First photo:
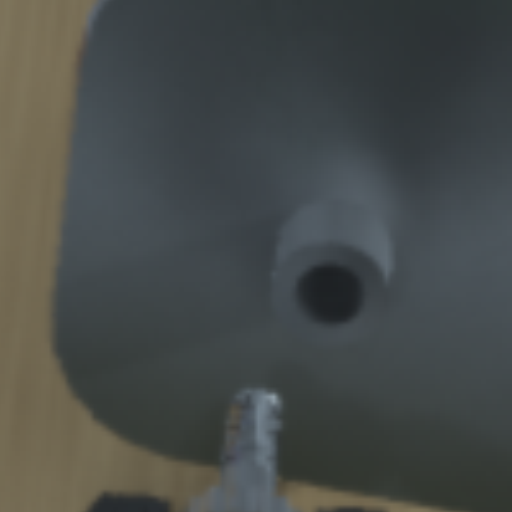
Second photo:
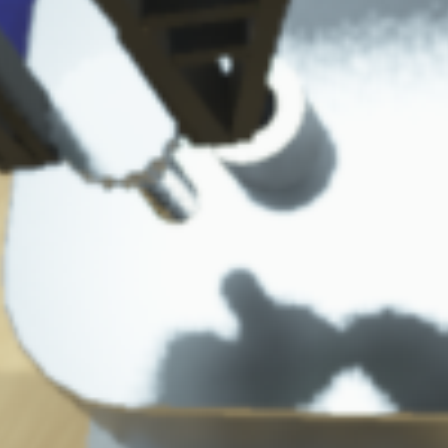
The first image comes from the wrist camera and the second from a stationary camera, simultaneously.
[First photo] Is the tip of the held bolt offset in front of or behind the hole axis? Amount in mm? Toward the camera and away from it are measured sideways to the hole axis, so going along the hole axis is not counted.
8.8 mm behind

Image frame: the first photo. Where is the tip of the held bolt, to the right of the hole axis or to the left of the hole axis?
Left

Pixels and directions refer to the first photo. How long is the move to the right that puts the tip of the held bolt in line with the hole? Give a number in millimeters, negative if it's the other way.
+4.3
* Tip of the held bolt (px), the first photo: (255, 410)
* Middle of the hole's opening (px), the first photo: (329, 295)
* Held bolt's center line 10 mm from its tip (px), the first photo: (246, 491)
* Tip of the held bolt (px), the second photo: (177, 203)
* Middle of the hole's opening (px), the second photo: (247, 106)
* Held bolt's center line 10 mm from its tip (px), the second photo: (143, 156)
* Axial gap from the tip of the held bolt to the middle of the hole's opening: 3.3 mm
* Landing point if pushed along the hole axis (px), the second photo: (189, 217)
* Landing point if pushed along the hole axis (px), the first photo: (259, 386)

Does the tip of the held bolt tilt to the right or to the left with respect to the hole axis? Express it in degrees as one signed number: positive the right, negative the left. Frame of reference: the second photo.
-2
